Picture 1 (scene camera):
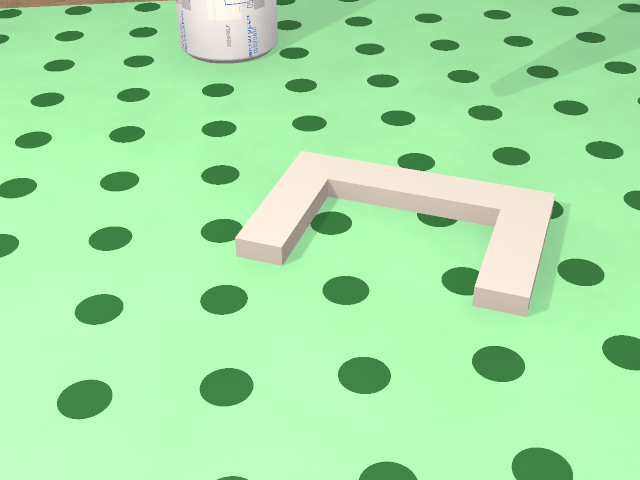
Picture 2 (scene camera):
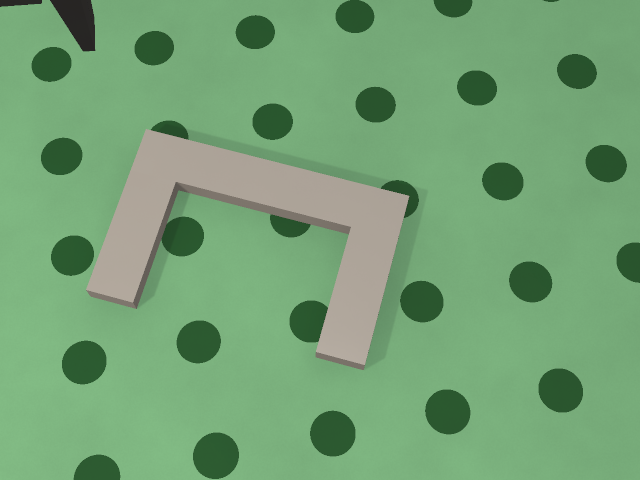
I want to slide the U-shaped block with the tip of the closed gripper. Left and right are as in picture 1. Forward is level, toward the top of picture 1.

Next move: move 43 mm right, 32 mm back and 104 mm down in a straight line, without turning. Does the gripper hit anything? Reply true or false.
false
